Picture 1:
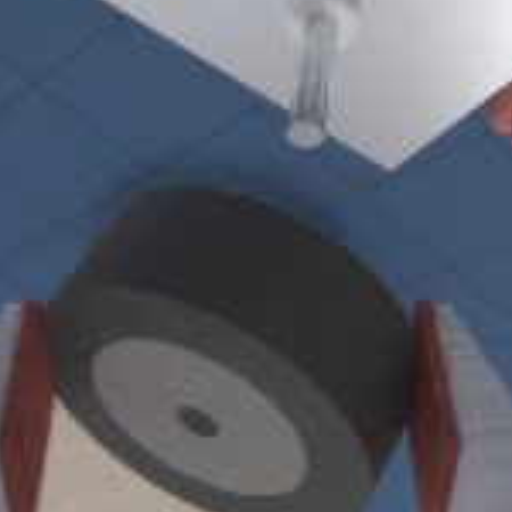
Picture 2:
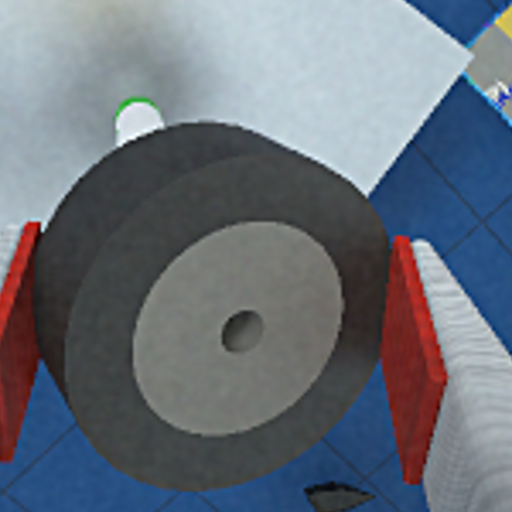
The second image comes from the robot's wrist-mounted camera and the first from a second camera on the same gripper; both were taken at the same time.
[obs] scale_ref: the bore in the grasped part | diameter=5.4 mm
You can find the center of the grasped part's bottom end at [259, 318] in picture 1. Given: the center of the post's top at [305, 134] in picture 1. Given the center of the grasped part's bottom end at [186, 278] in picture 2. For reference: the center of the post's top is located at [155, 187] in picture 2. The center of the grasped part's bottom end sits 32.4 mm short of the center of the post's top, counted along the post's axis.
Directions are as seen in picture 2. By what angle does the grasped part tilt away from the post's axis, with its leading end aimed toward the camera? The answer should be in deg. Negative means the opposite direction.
8
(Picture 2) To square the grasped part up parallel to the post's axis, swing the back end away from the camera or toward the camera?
toward
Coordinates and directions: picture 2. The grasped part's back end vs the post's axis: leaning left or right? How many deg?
right, 17°
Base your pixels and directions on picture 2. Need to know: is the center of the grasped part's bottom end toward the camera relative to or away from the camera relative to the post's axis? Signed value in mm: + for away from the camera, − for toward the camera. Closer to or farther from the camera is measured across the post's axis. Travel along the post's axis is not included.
4.2
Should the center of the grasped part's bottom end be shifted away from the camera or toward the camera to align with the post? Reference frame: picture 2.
toward
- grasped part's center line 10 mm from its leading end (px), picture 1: [220, 381]
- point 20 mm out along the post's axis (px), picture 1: [287, 254]
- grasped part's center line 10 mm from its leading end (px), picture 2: [219, 310]
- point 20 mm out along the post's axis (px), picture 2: [163, 222]
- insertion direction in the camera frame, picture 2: [-0.09, -0.28, 0.96]
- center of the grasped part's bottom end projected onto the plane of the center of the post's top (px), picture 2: [167, 209]
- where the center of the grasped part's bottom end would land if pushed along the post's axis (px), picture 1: [291, 113]
